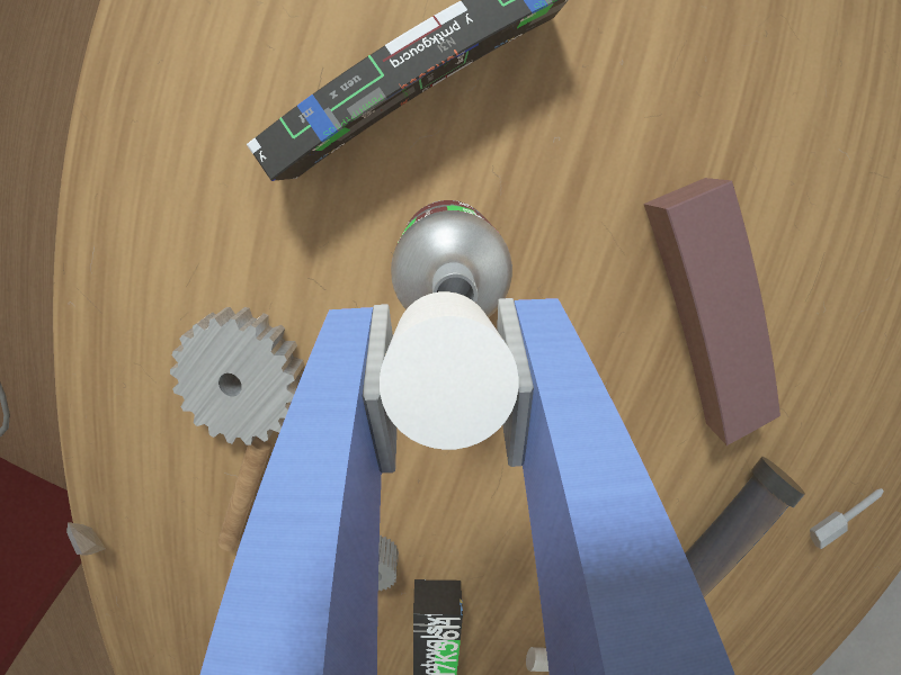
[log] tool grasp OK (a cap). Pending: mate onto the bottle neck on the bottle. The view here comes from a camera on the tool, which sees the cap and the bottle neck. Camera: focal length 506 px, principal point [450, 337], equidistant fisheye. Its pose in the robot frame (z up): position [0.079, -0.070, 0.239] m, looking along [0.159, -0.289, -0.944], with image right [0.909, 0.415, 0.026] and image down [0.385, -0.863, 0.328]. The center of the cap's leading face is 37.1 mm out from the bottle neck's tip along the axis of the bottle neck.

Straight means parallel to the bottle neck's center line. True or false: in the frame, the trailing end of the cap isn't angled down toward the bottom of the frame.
True

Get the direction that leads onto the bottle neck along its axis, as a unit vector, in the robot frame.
[0.00, 0.00, -1.00]

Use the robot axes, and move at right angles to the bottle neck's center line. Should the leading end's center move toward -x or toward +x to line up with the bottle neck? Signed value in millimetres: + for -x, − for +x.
-4

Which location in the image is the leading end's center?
[444, 340]

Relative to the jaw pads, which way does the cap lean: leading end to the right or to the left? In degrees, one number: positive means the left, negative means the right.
1

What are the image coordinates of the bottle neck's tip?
[455, 295]

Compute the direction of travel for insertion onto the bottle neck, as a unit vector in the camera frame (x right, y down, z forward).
[-0.03, -0.33, 0.94]

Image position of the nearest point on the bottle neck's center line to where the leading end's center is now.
[462, 350]

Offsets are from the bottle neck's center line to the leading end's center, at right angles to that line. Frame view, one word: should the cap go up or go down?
down

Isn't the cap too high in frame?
Yes

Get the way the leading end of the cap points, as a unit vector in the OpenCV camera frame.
[-0.03, -0.19, 0.98]

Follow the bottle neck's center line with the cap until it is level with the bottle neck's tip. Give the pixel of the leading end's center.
[441, 288]

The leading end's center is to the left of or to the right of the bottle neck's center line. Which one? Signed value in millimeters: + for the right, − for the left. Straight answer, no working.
-3

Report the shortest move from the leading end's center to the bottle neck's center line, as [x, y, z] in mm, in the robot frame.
[3.6, -0.4, 0.0]

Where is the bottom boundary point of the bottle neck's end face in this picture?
[455, 317]
